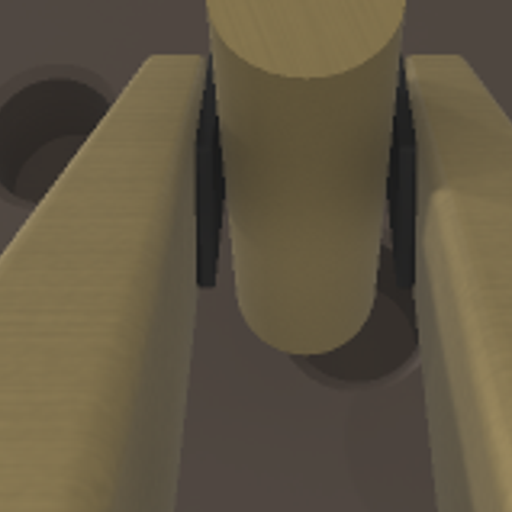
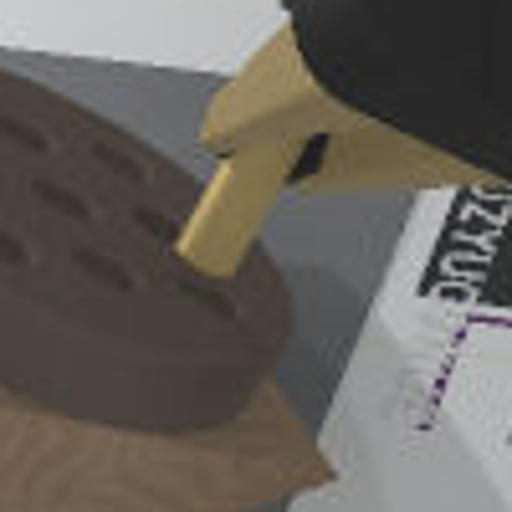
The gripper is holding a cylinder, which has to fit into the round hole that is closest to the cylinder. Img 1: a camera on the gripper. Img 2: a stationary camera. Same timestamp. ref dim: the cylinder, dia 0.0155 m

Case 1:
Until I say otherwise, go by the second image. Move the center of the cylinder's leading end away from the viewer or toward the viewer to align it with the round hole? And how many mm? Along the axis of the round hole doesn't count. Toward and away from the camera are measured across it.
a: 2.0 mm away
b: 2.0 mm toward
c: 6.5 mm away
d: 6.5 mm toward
a

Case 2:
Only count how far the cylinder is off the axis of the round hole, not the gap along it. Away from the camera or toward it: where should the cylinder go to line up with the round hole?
Away from it

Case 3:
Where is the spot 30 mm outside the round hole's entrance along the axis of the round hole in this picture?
(269, 196)

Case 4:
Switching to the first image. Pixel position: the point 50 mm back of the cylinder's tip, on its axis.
(306, 61)

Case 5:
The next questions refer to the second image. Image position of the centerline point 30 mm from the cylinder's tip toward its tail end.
(261, 156)

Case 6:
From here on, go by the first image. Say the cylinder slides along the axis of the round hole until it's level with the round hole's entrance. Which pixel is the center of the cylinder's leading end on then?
(305, 303)

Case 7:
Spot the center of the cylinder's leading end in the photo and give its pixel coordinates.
(305, 284)

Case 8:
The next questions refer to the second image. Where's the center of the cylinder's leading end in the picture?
(204, 260)

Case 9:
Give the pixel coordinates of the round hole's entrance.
(210, 293)

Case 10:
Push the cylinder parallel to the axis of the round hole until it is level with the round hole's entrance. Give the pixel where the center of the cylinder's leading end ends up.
(189, 285)

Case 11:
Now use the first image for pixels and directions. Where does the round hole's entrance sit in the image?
(356, 305)

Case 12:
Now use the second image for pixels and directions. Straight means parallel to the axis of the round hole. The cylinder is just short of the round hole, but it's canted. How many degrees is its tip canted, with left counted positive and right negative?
-2°

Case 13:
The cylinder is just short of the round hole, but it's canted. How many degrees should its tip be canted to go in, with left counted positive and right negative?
+2°

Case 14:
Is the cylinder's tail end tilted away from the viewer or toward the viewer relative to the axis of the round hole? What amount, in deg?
away, 5 degrees

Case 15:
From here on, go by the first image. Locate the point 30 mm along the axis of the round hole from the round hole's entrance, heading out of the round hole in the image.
(365, 221)

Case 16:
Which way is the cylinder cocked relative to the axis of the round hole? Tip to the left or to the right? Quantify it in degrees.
0 degrees
